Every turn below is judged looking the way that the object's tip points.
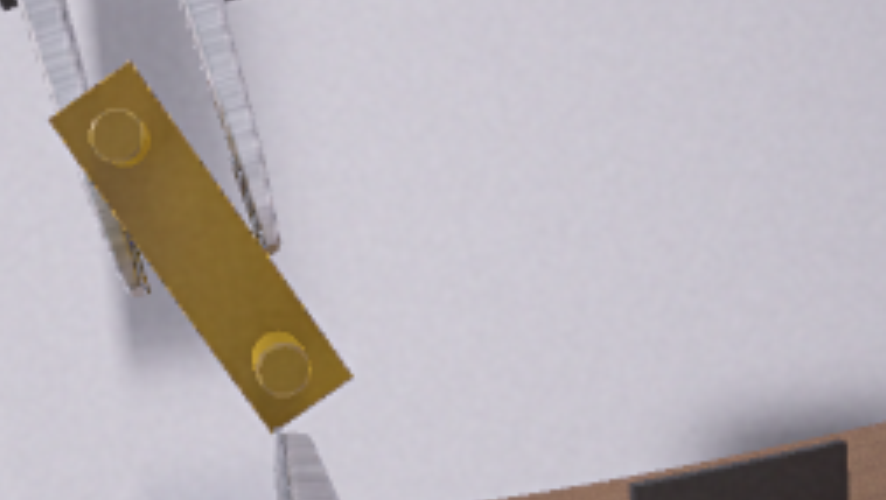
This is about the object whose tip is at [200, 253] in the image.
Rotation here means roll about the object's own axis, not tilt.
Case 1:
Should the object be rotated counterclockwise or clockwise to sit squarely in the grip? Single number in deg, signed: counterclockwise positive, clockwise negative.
18
